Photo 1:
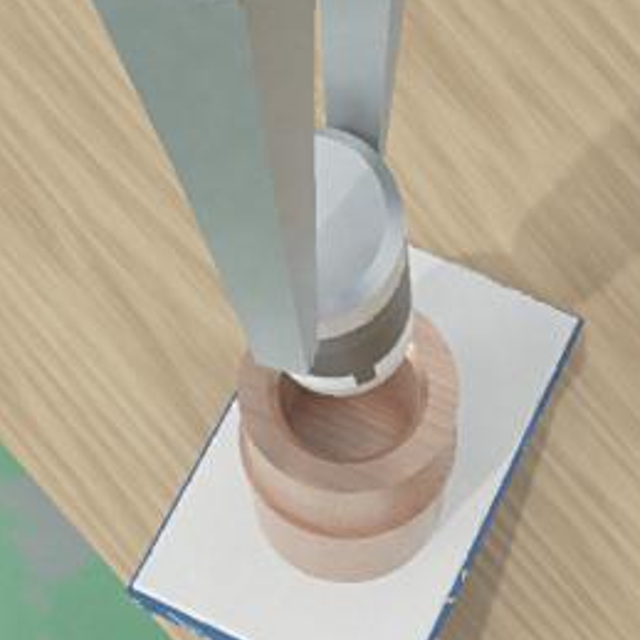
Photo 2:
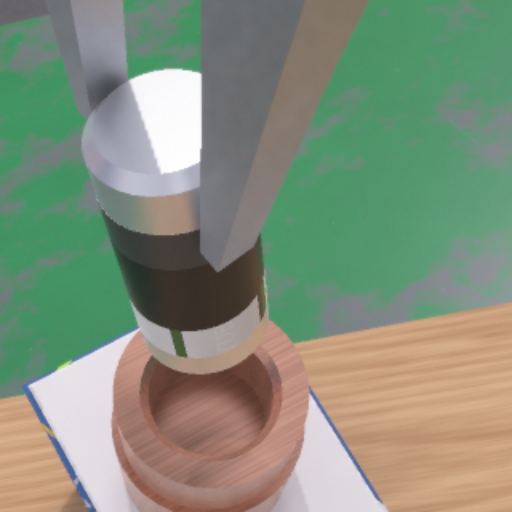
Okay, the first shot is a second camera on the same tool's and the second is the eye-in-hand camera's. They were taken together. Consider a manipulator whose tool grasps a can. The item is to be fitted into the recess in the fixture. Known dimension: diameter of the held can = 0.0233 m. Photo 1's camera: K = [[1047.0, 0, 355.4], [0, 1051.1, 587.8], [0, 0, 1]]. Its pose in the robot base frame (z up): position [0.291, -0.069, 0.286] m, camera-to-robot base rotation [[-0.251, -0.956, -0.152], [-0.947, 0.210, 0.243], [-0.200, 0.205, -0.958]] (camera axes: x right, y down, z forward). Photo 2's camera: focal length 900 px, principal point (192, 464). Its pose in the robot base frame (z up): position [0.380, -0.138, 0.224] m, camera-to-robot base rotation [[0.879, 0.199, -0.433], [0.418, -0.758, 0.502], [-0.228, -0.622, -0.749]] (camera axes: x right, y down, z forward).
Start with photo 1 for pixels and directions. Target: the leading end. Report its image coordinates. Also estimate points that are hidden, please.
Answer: (341, 325)
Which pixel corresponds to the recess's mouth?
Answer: (348, 387)
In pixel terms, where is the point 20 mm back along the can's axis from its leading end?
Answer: (328, 289)
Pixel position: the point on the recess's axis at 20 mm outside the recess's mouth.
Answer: (348, 337)
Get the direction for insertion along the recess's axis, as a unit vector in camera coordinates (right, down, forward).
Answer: [-0.01, 0.24, 0.97]
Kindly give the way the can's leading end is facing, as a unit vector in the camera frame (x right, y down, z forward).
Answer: [0.08, 0.01, 1.00]
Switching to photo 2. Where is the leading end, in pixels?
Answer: (205, 325)
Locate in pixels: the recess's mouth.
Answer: (211, 392)
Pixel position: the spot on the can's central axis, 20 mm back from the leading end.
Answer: (190, 254)
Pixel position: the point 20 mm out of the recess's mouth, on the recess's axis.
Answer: (214, 358)
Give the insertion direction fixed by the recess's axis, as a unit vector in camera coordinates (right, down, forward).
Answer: [-0.01, 0.24, 0.97]
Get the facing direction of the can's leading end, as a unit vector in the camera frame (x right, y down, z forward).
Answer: [0.14, 0.44, 0.89]
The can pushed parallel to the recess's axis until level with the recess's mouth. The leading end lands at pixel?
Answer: (202, 380)
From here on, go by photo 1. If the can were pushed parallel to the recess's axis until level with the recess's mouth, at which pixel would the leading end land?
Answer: (342, 402)
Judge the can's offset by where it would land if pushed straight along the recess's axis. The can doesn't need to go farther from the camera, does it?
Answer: Yes, it does.
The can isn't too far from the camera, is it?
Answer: No, it isn't.
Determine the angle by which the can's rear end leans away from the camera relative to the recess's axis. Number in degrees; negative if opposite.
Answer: -14
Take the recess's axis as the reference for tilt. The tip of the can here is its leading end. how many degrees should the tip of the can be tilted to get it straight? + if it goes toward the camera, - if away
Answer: +14°
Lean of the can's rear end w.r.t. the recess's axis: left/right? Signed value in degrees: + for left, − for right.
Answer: 5
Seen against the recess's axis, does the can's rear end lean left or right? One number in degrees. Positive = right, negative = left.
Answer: -5
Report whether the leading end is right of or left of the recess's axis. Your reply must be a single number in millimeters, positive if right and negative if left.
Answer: -1.1
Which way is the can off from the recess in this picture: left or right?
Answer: left
